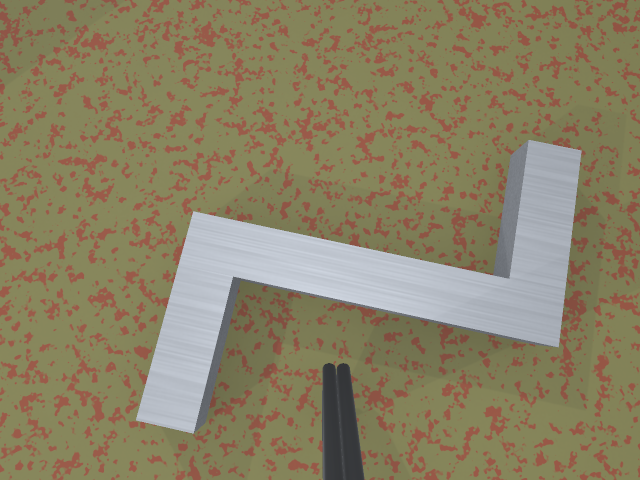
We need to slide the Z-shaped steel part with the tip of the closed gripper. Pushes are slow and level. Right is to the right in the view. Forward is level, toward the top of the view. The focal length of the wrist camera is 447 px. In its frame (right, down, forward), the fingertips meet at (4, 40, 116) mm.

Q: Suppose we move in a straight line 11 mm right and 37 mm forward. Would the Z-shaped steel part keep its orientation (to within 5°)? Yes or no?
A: Yes
